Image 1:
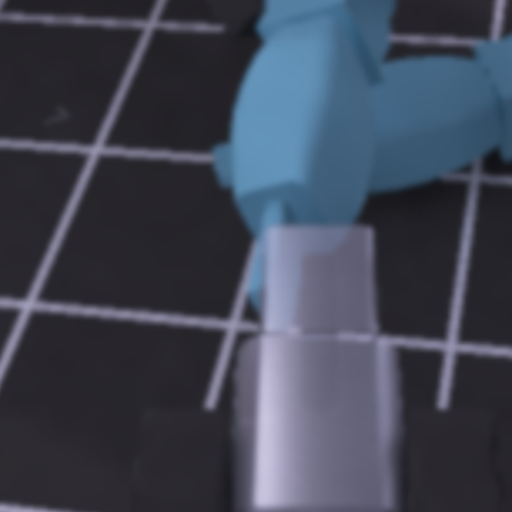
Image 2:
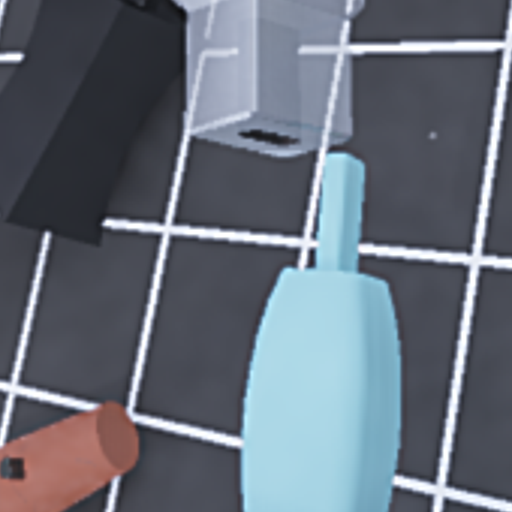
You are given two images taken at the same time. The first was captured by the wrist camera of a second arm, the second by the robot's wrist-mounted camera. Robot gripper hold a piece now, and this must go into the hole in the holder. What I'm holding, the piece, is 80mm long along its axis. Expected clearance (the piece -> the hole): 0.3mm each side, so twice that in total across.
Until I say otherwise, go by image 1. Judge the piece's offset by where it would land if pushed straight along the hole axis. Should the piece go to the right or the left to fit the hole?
It should go to the right.
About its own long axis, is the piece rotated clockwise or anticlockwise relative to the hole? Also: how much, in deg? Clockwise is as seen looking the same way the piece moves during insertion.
24° clockwise
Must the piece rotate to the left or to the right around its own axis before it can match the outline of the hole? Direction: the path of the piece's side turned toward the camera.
right
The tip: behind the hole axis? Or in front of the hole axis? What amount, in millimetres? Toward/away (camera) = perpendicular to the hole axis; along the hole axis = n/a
5.5 mm behind
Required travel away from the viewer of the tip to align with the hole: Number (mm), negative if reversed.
-5.5
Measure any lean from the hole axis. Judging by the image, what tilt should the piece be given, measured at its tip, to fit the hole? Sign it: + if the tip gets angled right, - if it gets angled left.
7°
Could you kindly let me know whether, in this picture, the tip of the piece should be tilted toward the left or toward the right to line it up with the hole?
The tip should be tilted toward the right.
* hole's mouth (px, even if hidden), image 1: (317, 280)
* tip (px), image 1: (269, 311)
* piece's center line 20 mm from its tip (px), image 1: (300, 155)
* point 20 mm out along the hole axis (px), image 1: (317, 125)
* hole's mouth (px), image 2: (269, 137)
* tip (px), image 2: (345, 158)
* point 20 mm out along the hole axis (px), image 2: (270, 360)
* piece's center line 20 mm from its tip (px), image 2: (327, 382)
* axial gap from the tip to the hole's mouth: 1.8 mm
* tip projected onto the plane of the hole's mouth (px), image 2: (345, 139)
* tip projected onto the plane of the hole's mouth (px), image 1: (268, 327)
